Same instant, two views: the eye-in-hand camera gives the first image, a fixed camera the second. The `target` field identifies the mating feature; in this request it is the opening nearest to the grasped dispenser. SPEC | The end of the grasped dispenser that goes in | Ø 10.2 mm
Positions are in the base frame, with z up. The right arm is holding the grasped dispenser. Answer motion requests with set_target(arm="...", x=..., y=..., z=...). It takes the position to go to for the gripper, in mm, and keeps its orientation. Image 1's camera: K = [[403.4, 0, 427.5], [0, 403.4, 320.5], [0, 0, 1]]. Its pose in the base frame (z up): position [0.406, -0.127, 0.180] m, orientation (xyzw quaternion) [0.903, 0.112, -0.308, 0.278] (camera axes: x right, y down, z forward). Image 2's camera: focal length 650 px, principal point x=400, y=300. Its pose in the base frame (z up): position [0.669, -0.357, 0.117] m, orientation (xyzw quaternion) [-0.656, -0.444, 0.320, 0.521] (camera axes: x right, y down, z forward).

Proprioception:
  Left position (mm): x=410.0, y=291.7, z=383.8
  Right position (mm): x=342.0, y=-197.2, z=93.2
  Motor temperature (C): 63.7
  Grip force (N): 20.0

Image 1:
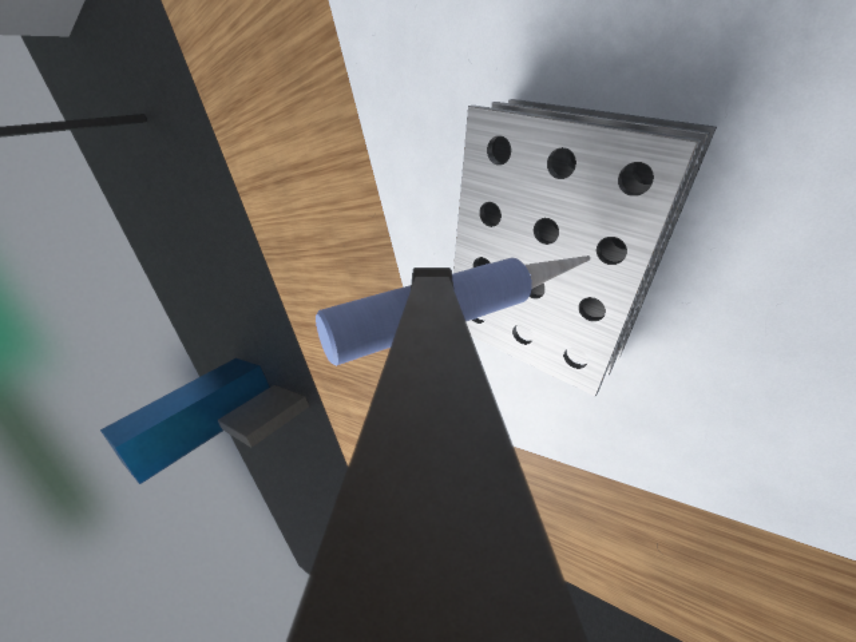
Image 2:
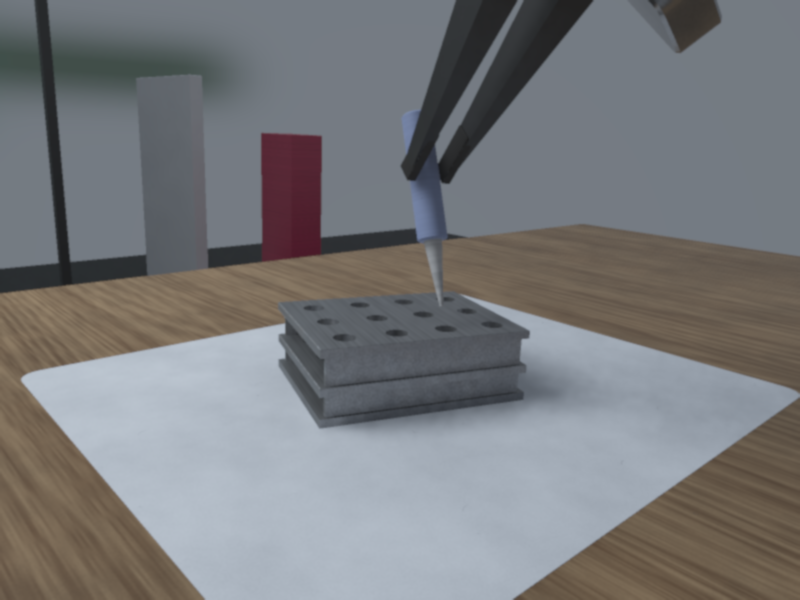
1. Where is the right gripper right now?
x=342.0, y=-197.2, z=93.2

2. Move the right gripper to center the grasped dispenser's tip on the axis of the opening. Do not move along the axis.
set_target(arm="right", x=347.1, y=-196.5, z=93.2)

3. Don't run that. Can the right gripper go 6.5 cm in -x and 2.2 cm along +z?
set_target(arm="right", x=277.0, y=-197.2, z=115.2)
